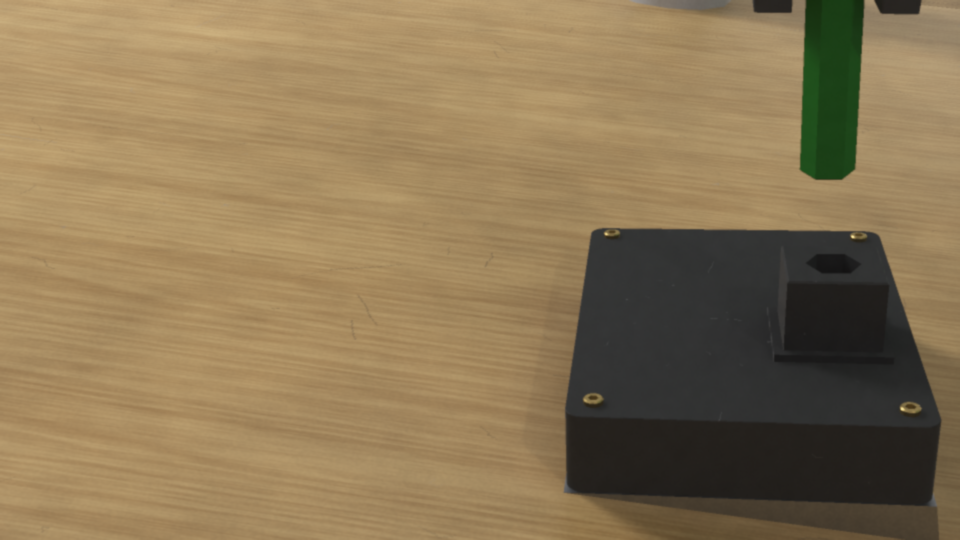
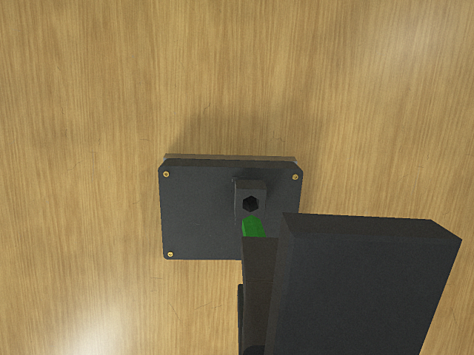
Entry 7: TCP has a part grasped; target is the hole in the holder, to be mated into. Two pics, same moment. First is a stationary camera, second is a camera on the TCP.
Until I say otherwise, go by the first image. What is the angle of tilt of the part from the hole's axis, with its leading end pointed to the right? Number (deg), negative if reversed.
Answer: 1
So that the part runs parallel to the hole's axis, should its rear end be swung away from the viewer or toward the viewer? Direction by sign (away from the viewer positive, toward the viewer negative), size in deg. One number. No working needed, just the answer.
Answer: 3
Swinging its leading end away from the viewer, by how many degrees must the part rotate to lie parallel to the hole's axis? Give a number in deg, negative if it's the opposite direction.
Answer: -3
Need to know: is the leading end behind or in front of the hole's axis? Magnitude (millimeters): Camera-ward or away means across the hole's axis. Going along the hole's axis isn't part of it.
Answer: behind, 1.5 mm
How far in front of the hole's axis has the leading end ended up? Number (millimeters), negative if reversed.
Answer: -1.5
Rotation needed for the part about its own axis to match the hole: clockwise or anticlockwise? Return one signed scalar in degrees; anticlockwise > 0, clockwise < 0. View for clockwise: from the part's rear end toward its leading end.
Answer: 1
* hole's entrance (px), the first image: [833, 263]
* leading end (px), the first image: [827, 171]
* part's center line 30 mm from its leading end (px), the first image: [833, 29]
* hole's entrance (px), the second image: [250, 204]
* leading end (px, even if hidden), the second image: [250, 223]
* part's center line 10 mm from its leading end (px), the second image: [253, 233]
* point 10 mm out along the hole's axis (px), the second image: [252, 211]
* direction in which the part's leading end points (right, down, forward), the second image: [-0.08, -0.35, 0.93]
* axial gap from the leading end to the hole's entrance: 19.9 mm
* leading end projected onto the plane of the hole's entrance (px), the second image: [247, 207]
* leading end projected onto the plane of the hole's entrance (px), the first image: [821, 259]
